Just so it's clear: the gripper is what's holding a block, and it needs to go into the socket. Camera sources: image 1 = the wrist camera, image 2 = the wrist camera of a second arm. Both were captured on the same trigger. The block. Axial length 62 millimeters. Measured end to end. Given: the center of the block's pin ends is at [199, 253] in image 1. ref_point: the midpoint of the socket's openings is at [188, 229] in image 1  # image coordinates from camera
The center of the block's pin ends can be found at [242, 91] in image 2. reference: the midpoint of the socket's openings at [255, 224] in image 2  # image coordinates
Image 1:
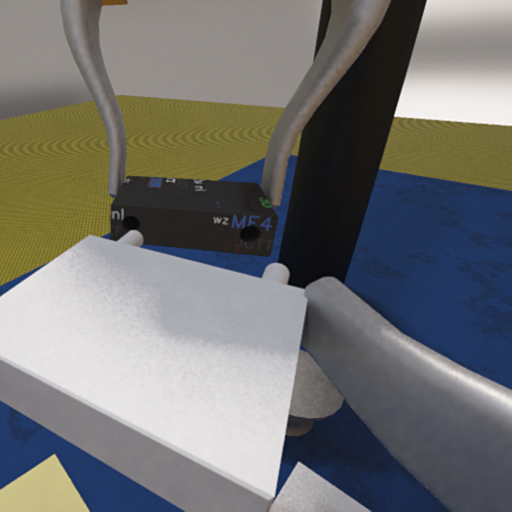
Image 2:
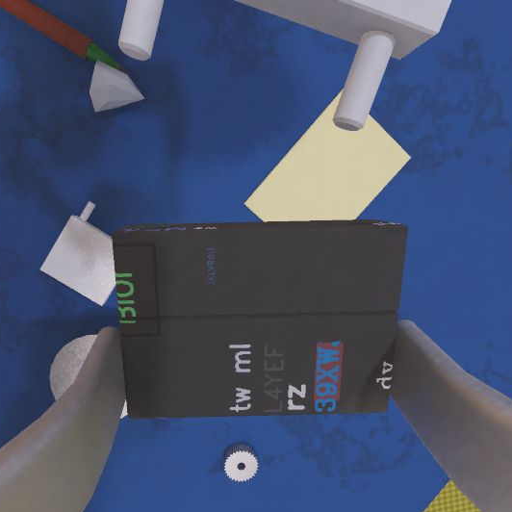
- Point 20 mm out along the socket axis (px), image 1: [188, 256]
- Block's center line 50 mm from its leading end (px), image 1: [112, 369]
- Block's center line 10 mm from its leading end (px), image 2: [261, 28]
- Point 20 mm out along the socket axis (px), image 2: [256, 113]
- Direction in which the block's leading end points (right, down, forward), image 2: [-0.29, 0.93, 0.22]
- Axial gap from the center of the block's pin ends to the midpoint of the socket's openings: 0.023 m
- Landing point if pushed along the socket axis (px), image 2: [242, 226]
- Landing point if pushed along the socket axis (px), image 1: [197, 222]

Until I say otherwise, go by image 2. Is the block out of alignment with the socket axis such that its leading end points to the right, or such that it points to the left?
Left

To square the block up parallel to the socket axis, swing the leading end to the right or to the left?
Right

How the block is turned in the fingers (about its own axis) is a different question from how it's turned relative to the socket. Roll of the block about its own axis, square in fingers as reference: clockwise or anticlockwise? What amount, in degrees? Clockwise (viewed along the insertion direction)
Anticlockwise, 1°

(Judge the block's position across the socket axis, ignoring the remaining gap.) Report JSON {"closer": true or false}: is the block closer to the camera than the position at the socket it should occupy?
{"closer": true}

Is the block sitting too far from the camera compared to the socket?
No

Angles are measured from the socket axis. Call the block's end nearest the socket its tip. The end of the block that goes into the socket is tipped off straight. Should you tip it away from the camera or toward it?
away

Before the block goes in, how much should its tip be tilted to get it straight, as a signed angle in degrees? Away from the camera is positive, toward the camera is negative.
+3°
